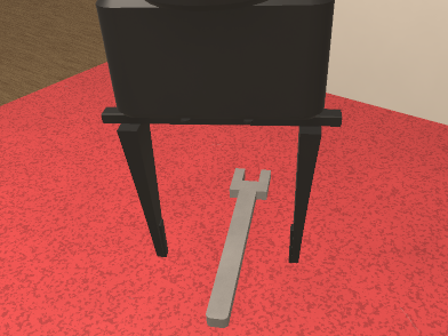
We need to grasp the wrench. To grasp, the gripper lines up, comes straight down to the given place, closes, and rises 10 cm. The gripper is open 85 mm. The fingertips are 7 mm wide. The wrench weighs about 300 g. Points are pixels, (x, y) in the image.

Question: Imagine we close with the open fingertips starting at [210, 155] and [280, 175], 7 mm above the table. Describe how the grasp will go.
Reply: A finger catches its edge, and pushes it aside.
